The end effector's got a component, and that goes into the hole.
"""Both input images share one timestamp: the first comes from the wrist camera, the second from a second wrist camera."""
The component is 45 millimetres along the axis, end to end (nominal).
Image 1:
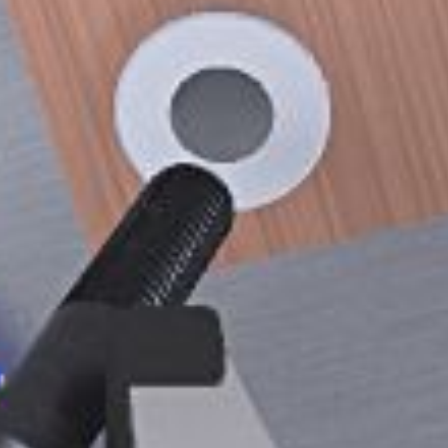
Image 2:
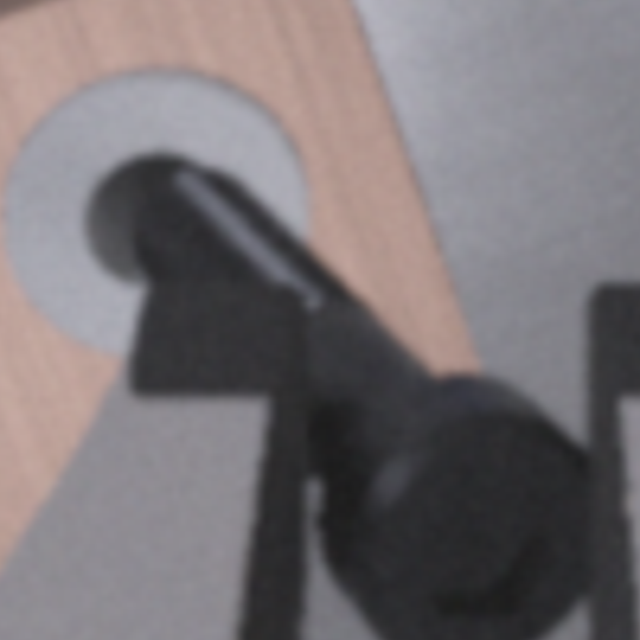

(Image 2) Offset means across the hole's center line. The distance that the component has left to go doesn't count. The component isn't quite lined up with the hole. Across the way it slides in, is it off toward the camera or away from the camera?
toward
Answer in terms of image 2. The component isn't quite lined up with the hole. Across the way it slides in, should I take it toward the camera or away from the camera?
away
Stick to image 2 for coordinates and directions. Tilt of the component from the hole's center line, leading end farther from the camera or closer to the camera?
Farther
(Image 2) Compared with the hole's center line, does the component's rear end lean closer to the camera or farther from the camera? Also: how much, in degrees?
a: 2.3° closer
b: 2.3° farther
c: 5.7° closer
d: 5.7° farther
a
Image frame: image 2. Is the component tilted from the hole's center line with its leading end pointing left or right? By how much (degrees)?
Left, 14.0°
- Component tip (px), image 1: [191, 203]
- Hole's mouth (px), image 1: [221, 115]
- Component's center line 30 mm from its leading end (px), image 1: [61, 394]
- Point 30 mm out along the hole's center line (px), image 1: [198, 274]
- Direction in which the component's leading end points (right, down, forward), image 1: [0.37, -0.35, 0.86]
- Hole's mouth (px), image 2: [158, 221]
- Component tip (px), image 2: [195, 230]
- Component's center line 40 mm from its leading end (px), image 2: [449, 507]
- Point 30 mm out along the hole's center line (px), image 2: [182, 451]
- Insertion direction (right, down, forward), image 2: [-0.14, -0.25, 0.96]
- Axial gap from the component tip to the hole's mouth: 10.3 mm
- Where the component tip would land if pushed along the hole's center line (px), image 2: [186, 163]
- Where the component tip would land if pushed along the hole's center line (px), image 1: [199, 153]
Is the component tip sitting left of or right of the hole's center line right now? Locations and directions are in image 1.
Left
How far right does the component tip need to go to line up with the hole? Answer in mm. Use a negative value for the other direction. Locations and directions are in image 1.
1.4
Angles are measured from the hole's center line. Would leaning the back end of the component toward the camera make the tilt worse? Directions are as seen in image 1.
No
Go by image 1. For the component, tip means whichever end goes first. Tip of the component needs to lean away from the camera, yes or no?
Yes
